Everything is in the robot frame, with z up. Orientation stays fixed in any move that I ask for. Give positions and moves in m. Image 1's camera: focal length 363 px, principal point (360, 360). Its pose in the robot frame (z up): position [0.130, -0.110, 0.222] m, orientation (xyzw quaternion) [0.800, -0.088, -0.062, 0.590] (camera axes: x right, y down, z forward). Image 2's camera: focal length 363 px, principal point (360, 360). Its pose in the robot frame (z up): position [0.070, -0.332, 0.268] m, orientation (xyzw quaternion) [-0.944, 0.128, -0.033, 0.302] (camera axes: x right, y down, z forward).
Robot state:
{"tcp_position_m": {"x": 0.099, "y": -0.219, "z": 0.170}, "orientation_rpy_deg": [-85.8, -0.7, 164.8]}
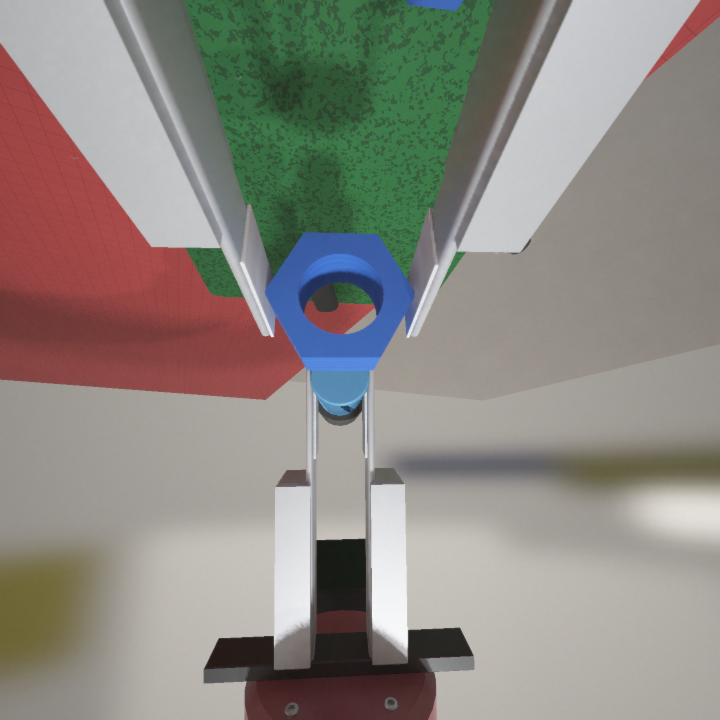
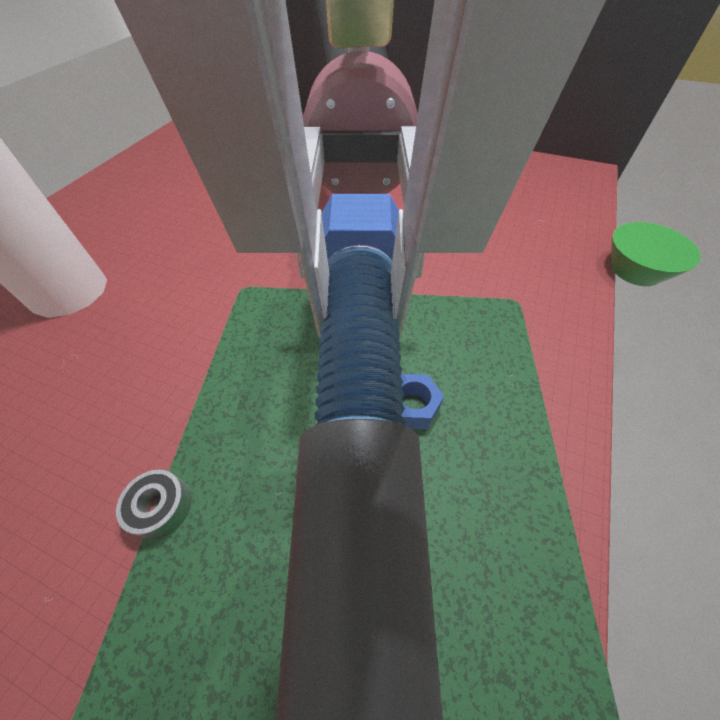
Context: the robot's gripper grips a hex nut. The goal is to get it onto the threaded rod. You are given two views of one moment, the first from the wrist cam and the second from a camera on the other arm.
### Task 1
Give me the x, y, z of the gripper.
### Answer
{"x": 0.099, "y": -0.219, "z": 0.170}

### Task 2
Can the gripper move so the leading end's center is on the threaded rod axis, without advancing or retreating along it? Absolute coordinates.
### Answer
{"x": 0.099, "y": -0.220, "z": 0.188}
